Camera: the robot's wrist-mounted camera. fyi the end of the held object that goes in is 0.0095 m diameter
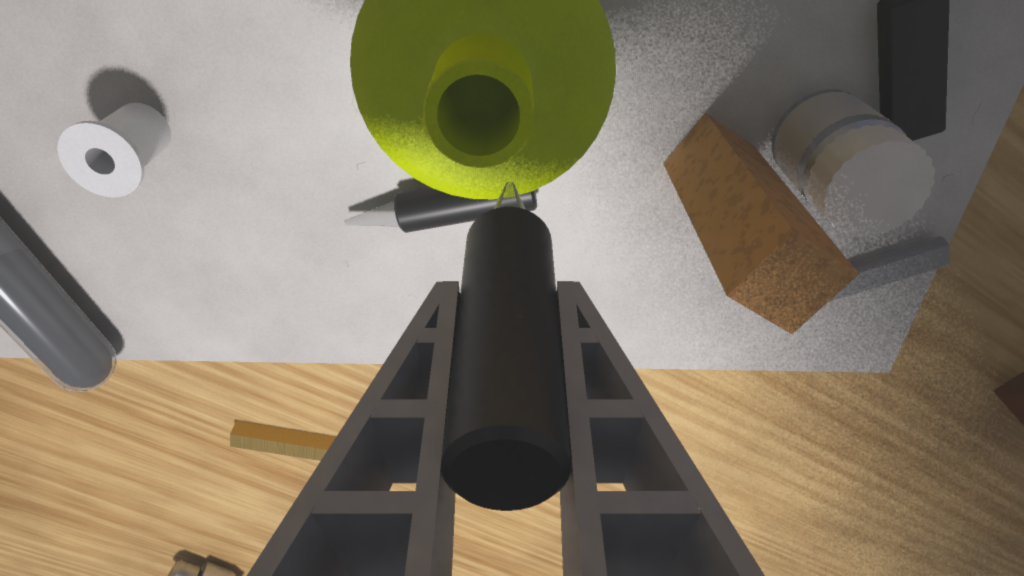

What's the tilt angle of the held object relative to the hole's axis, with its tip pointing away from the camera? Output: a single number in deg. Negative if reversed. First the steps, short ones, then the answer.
Tip at (509, 185)
50 mm back along its center line: (507, 366)
If it were straight, that would be at (508, 355)
The difference has a component of 12.0 px further from the camera
At about 5.97 px/mm, that's 12.0 / 5.97 = 2.0 mm
Its rear end leans asin(2.0 / 50) = 2° that way, so its tip points nearer to the camera
=> -2
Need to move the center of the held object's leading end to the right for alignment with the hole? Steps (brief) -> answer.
Tip at (509, 185), hole at (478, 116)
Gap along the axis ≈ 9.7 mm
Pushed straight in, it lands at (510, 165)
Its miss has a component of 34.3 px to the right
Scale that way ≈ 5.02 px/mm
Offset = 34.3 / 5.02 = 6.8 mm
=> No
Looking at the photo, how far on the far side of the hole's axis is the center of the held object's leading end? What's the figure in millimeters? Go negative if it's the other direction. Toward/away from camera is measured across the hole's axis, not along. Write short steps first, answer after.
Tip at (509, 185), hole at (478, 116)
Gap along the axis ≈ 9.7 mm
Pushed straight in, it lands at (510, 165)
Its miss has a component of 46.3 px further from the camera
Scale that way ≈ 4.78 px/mm
Offset = 46.3 / 4.78 = 9.7 mm
=> 9.7
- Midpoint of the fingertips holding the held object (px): (508, 305)
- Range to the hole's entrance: 13.0 cm
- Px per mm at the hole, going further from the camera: 5.0
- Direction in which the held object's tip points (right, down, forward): [0.00, -0.59, 0.80]
